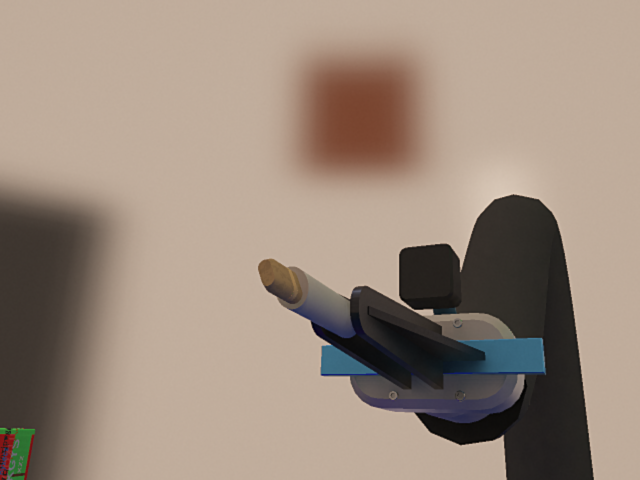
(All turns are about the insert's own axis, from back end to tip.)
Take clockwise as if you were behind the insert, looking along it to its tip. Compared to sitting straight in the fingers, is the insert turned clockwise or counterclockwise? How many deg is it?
clockwise, 24 degrees

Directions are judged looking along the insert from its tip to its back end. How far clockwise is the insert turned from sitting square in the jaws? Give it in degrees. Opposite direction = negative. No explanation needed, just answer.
-24
